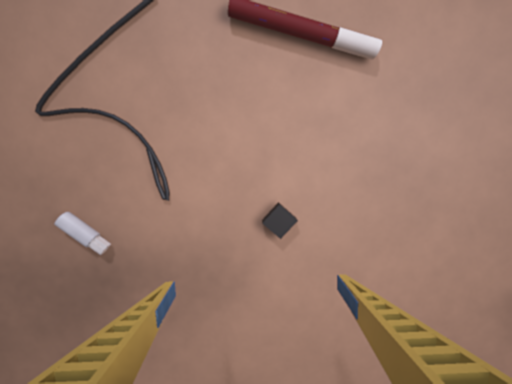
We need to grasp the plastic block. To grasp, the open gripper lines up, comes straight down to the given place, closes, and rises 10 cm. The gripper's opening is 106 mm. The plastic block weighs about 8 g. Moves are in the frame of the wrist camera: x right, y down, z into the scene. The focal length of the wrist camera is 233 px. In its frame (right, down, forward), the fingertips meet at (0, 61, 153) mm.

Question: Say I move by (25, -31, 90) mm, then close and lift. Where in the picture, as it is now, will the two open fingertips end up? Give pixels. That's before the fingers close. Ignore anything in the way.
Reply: (229, 223) and (330, 219)

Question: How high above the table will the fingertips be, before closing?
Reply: 6 mm

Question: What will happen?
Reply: It's held firmly, and lifts cleanly.
